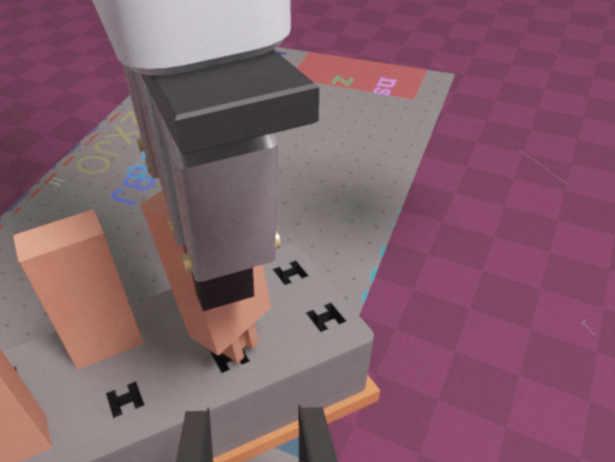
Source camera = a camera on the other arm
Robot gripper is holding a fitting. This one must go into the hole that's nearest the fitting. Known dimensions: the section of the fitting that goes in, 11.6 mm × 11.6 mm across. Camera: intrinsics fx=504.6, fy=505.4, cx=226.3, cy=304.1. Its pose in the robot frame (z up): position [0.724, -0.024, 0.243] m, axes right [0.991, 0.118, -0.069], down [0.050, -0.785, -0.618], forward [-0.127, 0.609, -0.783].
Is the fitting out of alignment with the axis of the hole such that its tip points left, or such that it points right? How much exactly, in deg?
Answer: right, 4.7 degrees
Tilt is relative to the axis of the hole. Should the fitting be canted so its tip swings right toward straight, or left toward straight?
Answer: Left
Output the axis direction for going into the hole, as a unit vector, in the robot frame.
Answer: [0.05, -0.09, -0.99]
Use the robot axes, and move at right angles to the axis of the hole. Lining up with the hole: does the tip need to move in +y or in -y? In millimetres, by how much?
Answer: -y, 1.7 mm
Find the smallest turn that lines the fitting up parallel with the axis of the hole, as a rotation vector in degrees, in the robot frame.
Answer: [1, 5, 0]
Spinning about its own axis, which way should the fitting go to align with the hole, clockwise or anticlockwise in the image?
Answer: It should go clockwise.
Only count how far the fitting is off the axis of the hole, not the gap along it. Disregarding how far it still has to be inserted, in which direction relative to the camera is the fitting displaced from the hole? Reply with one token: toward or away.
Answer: away
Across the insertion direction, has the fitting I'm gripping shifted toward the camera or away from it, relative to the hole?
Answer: It has shifted away from the camera.
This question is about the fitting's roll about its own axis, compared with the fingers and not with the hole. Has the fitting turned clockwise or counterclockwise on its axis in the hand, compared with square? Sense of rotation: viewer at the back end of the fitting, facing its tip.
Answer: counterclockwise
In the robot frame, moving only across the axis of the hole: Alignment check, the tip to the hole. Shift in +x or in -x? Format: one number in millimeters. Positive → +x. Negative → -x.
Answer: -3.1
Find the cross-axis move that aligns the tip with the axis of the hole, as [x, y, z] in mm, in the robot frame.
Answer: [-3.1, -1.7, 0.0]
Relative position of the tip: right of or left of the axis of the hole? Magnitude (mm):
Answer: right, 3.4 mm
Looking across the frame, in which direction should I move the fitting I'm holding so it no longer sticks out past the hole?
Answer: To the left.
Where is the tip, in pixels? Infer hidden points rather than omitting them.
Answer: (237, 346)
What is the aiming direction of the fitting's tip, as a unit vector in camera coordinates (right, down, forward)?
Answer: [0.20, 0.70, 0.69]
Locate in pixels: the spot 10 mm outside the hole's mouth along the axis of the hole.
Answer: (226, 339)
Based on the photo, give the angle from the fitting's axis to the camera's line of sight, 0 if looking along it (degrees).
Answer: 41.6 degrees
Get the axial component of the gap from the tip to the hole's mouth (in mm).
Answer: 3.9 mm
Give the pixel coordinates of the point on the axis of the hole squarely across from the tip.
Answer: (228, 349)
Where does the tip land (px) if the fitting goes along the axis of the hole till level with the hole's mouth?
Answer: (238, 352)
